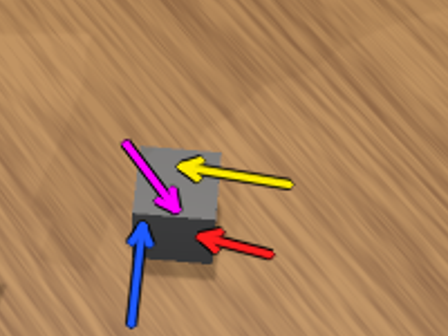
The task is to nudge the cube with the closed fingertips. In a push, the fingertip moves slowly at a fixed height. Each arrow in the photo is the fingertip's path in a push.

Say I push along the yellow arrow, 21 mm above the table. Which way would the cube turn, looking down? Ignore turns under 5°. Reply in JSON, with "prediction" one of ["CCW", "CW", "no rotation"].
{"prediction": "CCW"}
